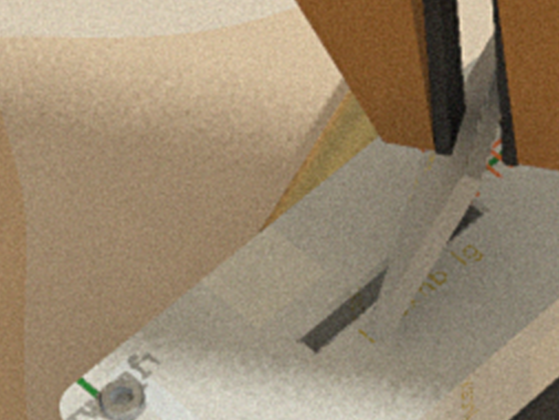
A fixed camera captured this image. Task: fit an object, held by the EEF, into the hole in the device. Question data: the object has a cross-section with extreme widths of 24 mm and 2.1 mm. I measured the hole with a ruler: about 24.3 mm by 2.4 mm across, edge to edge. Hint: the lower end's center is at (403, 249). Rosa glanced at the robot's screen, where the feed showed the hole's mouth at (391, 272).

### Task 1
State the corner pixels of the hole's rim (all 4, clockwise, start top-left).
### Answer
(298, 336), (466, 197), (482, 210), (315, 349)

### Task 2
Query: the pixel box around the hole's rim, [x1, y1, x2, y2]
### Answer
[298, 197, 482, 349]

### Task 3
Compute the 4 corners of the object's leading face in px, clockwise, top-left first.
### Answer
(421, 157), (439, 164), (385, 344), (366, 337)

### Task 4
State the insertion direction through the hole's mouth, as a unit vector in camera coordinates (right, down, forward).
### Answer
[-0.02, 0.58, 0.81]

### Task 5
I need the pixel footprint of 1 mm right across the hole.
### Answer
9.6

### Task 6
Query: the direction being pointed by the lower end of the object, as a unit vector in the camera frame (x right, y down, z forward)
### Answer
[-0.37, 0.50, 0.78]

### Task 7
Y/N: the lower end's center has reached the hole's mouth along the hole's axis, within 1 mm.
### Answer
yes

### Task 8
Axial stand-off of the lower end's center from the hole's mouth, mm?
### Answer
1 mm

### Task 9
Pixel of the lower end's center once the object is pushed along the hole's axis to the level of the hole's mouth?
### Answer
(404, 253)

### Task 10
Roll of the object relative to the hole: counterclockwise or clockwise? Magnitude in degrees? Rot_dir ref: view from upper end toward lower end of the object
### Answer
32° counterclockwise

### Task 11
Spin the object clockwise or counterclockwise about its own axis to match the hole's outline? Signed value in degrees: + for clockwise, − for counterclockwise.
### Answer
32

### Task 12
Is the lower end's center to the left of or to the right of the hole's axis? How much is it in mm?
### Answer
1 mm right

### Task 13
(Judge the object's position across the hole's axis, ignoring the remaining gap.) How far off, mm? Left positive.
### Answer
-1 mm

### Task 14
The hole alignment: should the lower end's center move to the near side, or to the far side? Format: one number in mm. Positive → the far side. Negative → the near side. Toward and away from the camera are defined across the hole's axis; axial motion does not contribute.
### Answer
-2

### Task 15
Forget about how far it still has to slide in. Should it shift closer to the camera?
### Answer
Yes

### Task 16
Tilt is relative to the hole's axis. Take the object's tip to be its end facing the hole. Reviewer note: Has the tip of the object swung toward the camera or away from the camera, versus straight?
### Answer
The tip has swung 6° away from the camera.

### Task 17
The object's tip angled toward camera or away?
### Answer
away

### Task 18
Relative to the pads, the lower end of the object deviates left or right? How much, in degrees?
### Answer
21° left

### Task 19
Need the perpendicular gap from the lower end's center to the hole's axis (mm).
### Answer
3
